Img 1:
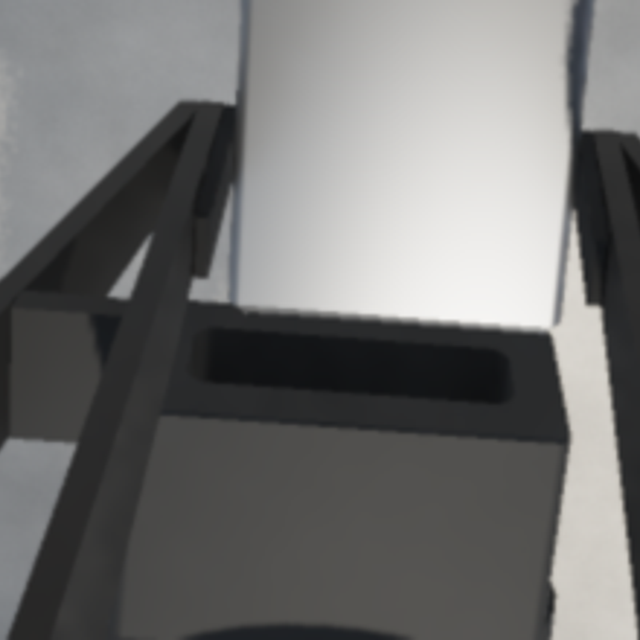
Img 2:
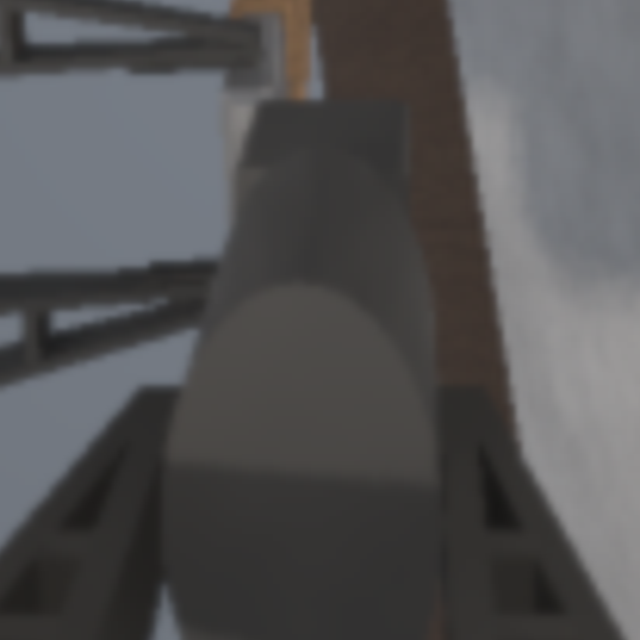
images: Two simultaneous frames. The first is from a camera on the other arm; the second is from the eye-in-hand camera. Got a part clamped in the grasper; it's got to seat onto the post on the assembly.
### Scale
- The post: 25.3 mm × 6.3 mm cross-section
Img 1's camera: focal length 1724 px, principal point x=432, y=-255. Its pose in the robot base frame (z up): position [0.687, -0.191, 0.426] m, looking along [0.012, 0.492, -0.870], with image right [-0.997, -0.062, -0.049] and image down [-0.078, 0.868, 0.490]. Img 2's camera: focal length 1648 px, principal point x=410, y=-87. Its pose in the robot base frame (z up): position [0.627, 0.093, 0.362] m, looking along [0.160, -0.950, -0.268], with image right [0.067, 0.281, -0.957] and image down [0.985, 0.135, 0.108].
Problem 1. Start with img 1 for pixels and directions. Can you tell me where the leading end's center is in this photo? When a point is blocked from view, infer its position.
x=352, y=364

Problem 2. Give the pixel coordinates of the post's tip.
x=394, y=309

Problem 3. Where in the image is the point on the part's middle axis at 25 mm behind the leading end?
x=324, y=619

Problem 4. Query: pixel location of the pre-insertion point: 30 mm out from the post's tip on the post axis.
x=370, y=628

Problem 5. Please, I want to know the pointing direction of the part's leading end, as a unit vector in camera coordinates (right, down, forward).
[0.11, -0.97, -0.23]

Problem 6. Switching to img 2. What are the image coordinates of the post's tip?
x=252, y=199

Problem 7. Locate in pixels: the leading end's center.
x=332, y=257

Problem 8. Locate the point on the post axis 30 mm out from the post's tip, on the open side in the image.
x=239, y=301

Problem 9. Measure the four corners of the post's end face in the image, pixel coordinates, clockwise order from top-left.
x=228, y=103, x=264, y=101, x=276, y=293, x=241, y=296

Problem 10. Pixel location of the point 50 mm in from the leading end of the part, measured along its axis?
x=303, y=511

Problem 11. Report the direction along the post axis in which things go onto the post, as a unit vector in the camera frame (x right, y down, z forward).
[-0.05, -0.16, 0.99]

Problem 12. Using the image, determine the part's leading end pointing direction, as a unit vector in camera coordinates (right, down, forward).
[0.00, -0.20, 0.98]

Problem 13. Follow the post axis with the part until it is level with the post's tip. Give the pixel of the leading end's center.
x=332, y=220

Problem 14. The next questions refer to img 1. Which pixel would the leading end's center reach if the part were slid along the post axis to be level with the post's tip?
x=360, y=242

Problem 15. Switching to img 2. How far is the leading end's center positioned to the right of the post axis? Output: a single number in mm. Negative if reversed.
9.3

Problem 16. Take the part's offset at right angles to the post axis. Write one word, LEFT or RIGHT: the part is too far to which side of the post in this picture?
RIGHT

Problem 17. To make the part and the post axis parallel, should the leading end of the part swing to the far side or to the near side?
far side

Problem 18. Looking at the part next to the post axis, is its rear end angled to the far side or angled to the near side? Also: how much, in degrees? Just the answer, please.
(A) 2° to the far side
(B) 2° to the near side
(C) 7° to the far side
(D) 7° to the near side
A

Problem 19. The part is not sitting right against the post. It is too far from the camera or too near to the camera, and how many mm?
Too far from the camera, by 2.0 mm.

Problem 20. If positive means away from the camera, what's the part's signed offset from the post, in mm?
+2.0 mm

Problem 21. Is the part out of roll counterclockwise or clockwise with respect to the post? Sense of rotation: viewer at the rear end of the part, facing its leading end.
clockwise

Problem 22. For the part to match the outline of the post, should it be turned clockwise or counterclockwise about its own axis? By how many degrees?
counterclockwise, 3°

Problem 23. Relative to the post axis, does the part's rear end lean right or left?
left

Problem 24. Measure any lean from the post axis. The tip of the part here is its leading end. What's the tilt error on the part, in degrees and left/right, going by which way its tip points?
3° right

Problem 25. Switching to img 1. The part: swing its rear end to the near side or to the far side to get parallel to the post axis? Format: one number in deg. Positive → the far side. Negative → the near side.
3

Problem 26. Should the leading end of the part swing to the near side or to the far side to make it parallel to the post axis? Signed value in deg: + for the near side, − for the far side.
3
